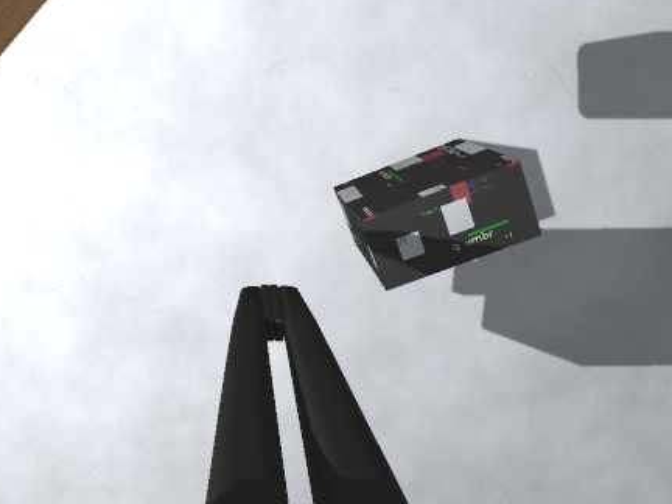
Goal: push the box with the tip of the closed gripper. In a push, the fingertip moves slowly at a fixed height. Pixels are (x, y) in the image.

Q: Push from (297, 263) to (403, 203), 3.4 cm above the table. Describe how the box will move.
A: It slides, and turns clockwise by about 15° (seen from above).
